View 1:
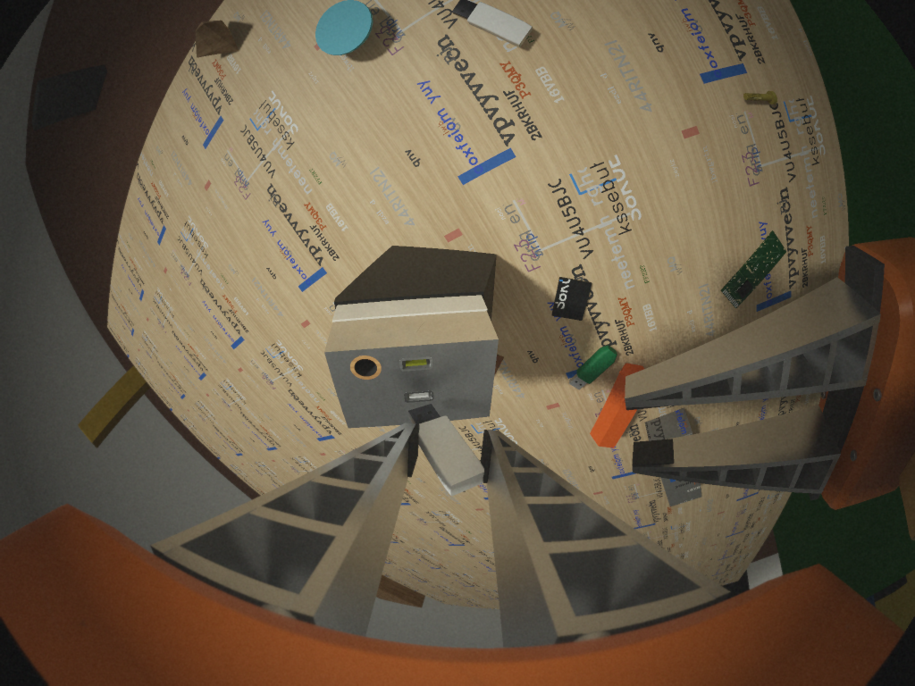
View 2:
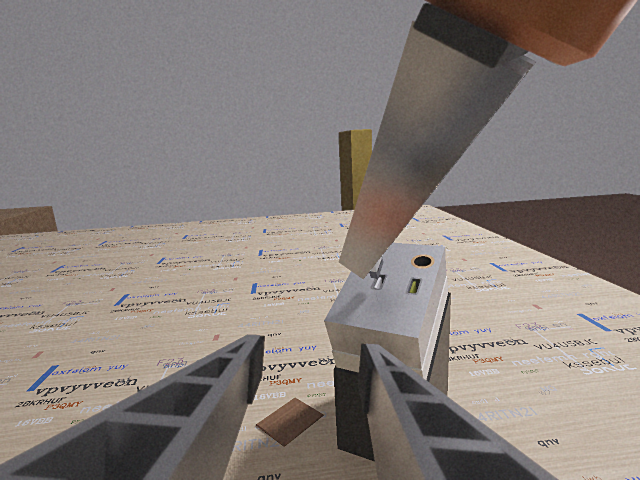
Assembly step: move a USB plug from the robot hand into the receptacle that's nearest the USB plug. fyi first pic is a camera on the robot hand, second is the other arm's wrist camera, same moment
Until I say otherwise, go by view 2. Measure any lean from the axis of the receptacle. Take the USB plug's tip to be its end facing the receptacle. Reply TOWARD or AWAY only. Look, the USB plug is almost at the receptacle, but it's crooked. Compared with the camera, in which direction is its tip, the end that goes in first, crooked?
AWAY
